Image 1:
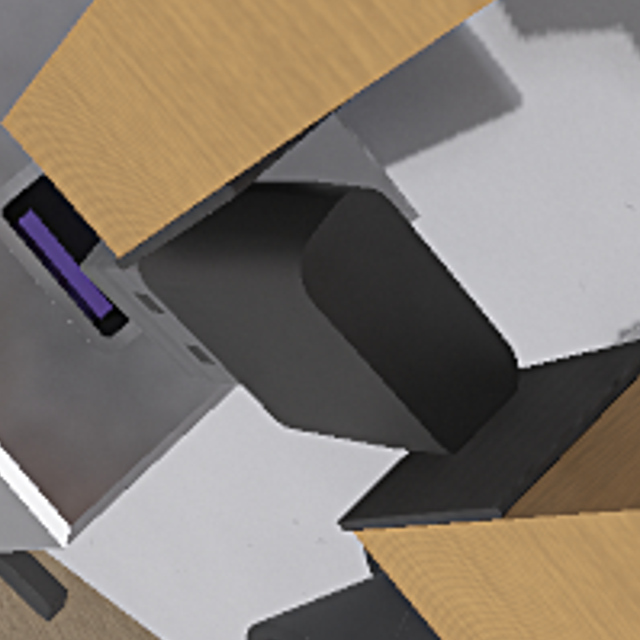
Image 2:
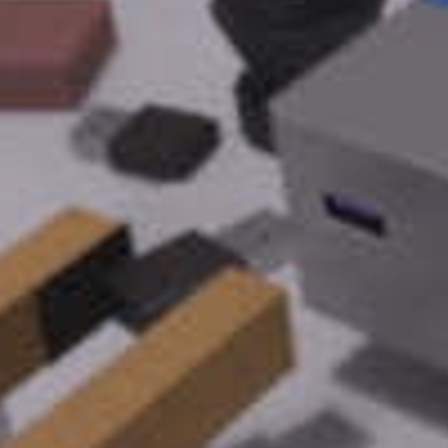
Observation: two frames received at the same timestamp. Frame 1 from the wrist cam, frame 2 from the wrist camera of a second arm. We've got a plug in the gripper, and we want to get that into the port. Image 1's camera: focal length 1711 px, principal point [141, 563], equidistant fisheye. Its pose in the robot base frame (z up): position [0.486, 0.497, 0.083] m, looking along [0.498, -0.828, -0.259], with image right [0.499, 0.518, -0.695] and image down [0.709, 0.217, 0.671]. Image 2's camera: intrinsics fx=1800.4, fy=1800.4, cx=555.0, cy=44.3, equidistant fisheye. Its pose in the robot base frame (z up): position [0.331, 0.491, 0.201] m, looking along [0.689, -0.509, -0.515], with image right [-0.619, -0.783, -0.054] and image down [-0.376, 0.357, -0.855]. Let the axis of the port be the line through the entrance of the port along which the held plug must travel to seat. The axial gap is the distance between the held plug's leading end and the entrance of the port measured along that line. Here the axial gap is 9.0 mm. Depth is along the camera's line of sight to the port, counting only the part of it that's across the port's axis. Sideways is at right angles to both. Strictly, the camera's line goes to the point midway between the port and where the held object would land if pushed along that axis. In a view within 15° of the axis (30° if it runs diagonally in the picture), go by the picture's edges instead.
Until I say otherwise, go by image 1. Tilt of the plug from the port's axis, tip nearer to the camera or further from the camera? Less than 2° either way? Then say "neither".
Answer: Nearer
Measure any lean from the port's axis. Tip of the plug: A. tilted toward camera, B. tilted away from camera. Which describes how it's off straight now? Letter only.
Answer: A
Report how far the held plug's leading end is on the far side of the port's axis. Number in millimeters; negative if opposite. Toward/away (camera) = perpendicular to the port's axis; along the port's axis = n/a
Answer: 0
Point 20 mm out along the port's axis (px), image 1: [173, 199]
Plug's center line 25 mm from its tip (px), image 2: [151, 300]
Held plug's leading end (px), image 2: [289, 228]
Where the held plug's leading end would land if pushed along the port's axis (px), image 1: [110, 318]
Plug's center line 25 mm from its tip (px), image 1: [368, 319]
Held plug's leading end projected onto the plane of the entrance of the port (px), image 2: [327, 198]
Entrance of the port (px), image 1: [77, 255]
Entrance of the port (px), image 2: [354, 215]
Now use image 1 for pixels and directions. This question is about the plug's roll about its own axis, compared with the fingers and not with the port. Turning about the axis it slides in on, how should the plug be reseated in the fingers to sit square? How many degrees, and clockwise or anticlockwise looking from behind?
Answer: 10 degrees clockwise
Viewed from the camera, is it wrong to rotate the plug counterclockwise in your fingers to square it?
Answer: Yes
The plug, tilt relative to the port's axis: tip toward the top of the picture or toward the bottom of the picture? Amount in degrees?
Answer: Up, 14°
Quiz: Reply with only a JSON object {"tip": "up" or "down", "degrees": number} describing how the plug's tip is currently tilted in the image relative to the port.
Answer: {"tip": "up", "degrees": 14}
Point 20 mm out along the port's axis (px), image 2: [269, 284]
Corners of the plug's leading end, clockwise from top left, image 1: [116, 219], [224, 331], [187, 379], [76, 267]
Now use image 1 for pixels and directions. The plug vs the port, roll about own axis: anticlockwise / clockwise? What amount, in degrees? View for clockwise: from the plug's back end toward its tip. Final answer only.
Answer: Anticlockwise, 10°
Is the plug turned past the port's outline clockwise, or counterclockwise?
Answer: counterclockwise
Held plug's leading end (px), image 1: [152, 300]
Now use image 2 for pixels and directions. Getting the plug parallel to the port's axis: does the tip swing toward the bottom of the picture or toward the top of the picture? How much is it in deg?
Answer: Up, 10°
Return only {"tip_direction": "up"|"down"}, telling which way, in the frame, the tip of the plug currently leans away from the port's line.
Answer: {"tip_direction": "down"}
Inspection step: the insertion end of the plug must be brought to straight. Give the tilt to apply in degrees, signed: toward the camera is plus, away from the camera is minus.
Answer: -10°
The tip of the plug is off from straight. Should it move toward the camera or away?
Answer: away
